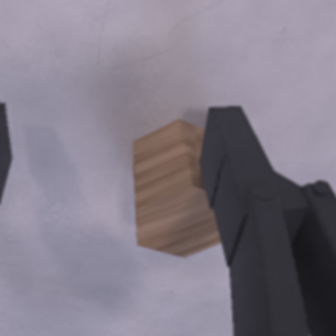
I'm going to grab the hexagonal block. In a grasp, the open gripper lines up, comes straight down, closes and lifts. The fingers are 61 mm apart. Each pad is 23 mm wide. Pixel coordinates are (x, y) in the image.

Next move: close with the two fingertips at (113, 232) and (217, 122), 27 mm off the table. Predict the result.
It's held firmly, and lifts cleanly.
